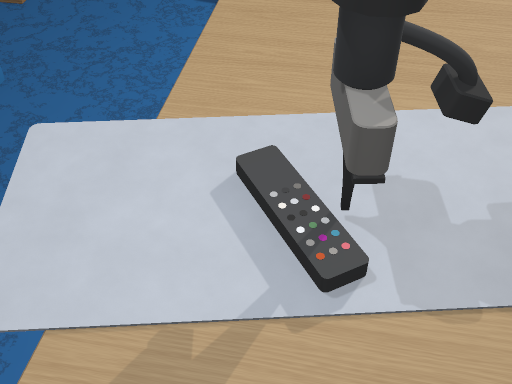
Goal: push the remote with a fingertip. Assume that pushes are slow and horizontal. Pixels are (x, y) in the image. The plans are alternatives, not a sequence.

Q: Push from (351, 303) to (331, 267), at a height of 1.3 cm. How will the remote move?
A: It slides along with almost no turn.

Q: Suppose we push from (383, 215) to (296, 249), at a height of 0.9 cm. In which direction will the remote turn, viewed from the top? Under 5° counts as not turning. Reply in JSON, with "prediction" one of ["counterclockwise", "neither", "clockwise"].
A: {"prediction": "clockwise"}

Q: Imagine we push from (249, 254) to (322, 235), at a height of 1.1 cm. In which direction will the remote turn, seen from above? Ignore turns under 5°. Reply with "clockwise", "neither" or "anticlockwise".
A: anticlockwise
